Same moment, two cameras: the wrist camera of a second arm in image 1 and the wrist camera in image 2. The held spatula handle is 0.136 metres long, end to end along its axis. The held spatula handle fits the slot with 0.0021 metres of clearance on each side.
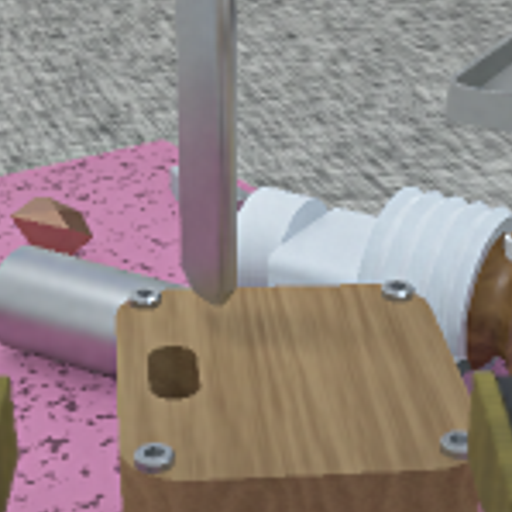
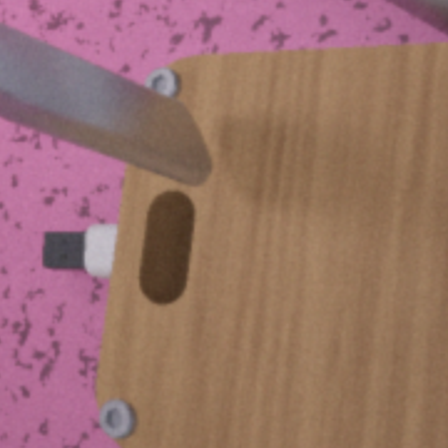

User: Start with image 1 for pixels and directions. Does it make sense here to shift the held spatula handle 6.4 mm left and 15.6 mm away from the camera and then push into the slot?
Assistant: No. That move goes the wrong way. Twist the held spatula handle 28 deg clockwise, as seen from its rear end. Move the held spatula handle 6.4 mm left and 15.6 mm towards the camera. Then slide it straight in.
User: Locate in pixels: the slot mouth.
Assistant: (173, 371)
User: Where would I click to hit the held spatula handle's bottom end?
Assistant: (208, 296)
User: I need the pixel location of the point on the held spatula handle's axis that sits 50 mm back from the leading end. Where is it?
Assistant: (205, 8)
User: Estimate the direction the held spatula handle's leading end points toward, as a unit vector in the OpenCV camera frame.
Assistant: [-0.04, 0.84, 0.55]
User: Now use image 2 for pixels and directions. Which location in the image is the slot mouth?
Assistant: (166, 246)
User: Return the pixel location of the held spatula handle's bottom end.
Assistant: (198, 148)
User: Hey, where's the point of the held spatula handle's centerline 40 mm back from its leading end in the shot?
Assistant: (42, 86)
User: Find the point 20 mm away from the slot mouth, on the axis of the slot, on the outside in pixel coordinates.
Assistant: (95, 226)
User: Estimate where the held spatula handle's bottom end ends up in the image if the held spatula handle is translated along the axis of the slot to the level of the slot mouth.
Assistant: (219, 156)
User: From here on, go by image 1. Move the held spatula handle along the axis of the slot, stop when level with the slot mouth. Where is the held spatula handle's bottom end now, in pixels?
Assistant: (209, 329)
